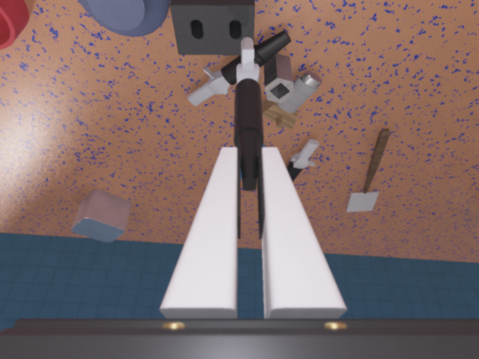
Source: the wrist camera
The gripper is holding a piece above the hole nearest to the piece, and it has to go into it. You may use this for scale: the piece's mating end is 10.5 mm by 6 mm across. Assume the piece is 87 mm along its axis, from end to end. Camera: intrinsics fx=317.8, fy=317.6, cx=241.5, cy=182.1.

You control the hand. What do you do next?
Move the piece 6.5 mm left and 1.5 mm away from the camera. Then slide it straight in.

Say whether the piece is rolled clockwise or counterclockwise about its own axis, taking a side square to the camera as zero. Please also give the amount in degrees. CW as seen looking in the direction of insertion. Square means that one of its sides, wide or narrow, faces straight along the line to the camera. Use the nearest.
1.7 deg clockwise

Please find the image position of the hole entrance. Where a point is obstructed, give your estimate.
(235, 30)

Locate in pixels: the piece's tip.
(247, 46)

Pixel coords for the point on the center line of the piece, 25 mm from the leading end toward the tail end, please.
(247, 76)

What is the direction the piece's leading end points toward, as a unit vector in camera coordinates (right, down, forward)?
[0.00, -0.81, 0.58]

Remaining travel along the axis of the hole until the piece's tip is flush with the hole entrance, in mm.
17.4 mm

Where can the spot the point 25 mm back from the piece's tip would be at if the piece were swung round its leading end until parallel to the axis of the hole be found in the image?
(246, 76)

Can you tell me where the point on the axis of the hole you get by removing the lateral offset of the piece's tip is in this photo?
(234, 48)

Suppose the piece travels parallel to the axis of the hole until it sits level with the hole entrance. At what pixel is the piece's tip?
(247, 28)
